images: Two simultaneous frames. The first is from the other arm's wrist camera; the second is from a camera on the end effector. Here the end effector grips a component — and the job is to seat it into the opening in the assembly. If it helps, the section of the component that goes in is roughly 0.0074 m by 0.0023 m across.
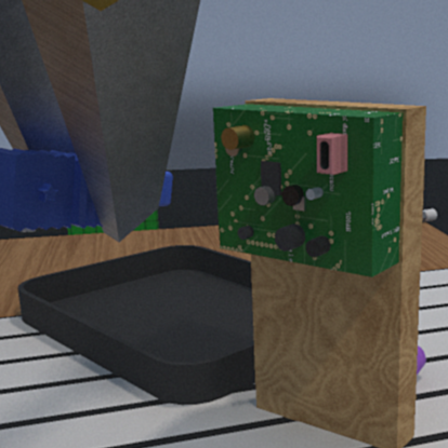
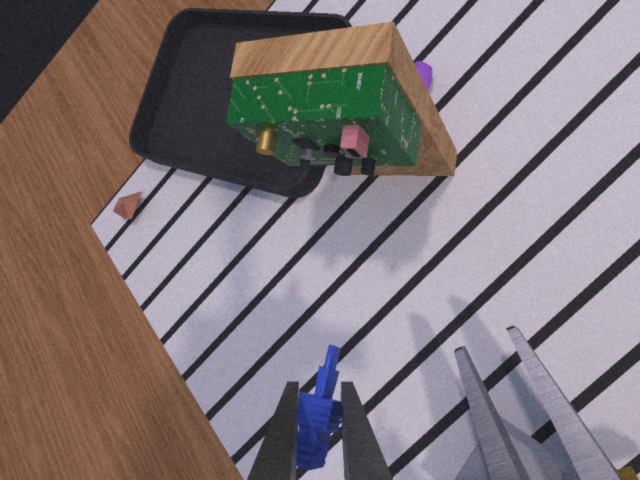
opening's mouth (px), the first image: x=324, y=155
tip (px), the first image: x=167, y=188
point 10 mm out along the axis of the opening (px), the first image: x=305, y=159
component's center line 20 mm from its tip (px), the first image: x=91, y=189
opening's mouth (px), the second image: x=353, y=153
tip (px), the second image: x=334, y=346
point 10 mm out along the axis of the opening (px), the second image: x=349, y=179
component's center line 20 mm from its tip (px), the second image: x=320, y=407
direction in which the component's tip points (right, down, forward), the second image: [0.23, -0.94, 0.27]
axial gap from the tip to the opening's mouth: 68.9 mm
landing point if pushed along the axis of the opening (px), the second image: x=362, y=151
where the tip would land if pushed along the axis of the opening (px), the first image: x=335, y=151

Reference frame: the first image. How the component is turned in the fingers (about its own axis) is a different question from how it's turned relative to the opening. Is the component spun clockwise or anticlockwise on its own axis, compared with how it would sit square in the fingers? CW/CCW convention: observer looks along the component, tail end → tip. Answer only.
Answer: anticlockwise

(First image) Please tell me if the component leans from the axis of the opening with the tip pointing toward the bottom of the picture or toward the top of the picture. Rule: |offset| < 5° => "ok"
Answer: down

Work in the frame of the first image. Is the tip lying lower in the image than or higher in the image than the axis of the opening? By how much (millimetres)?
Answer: 0.5 mm higher

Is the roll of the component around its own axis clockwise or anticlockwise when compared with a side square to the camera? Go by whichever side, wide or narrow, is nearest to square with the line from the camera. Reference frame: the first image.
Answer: clockwise

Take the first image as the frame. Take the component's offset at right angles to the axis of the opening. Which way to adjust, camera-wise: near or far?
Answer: Far.

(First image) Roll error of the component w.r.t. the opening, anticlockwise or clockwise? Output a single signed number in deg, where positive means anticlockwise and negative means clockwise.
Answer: -3.1
